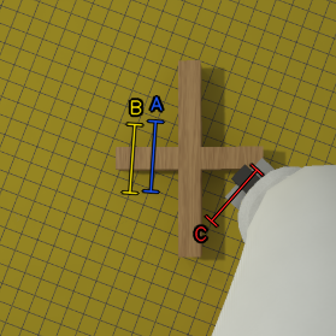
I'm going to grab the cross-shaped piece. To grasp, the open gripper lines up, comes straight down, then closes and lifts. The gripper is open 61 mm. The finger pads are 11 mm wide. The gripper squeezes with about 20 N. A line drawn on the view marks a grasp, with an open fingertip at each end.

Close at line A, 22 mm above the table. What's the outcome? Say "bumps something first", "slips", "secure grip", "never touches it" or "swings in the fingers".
secure grip
